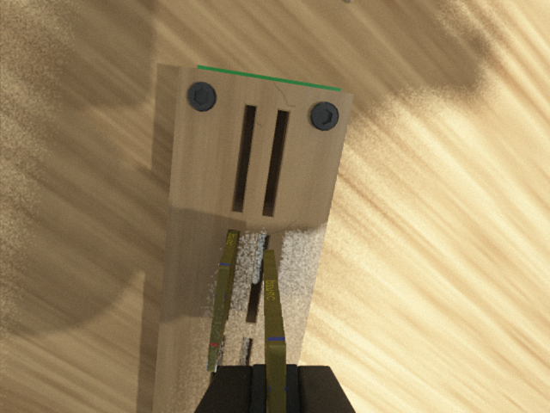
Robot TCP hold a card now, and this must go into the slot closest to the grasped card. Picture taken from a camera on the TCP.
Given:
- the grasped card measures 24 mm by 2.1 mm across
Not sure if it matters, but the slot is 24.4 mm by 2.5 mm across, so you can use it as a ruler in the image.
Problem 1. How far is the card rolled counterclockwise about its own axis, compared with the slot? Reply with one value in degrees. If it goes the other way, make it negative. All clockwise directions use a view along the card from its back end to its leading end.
9
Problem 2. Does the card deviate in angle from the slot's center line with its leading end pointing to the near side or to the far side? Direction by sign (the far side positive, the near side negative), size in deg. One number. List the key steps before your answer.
If it were straight, the card would be seen about 31° from end-on
It's seen about 29° from end-on
Its back end leans 31 - 29 = 2° to the near side, so its leading end points to the far side
So: 2
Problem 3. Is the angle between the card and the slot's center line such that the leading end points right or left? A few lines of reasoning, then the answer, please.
Leading end at [268, 303]
20 mm back along its center line: [273, 366]
If it were straight, that would be at [267, 371]
The difference has a component of 5.5 px right
At about 6.35 px/mm, that's 5.5 / 6.35 = 0.9 mm
Its back end leans asin(0.9 / 20) = 3° that way, so its leading end points left
So: Left
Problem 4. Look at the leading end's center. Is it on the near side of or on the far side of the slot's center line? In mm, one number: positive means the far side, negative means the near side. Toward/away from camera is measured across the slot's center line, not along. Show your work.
Leading end at [268, 303], slot at [257, 280]
Gap along the axis ≈ 15.0 mm
Pushed straight in, it lands at [269, 270]
Its miss has a component of 10.6 px to the near side
Scale that way ≈ 3.67 px/mm
Offset = 10.6 / 3.67 = 2.9 mm
So: -2.9
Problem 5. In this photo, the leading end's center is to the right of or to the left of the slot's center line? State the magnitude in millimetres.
Right, 3.0 mm
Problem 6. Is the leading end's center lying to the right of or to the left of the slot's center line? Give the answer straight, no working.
Right
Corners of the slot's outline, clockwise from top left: [258, 234], [269, 236], [255, 323], [245, 322]
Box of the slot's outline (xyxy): [245, 234, 269, 323]
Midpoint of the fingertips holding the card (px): [274, 378]
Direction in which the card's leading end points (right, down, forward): [-0.05, -0.25, 0.97]
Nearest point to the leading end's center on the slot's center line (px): [254, 315]
